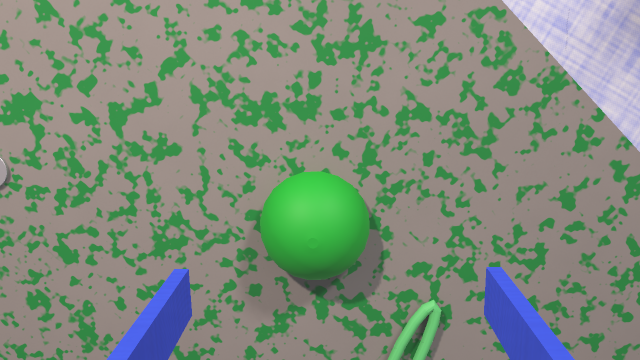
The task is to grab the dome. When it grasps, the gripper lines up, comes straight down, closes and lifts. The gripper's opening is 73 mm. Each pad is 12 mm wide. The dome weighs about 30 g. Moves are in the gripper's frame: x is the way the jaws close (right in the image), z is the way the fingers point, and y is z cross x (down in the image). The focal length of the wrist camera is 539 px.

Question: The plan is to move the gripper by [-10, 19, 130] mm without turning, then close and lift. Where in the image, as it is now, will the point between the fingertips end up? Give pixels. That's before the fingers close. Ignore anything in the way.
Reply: [315, 215]

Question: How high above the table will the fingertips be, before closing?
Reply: 18 mm

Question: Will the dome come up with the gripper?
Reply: No.

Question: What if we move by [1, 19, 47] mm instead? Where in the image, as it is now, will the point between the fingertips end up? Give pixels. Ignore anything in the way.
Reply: [339, 282]

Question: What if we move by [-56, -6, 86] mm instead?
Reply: [197, 186]
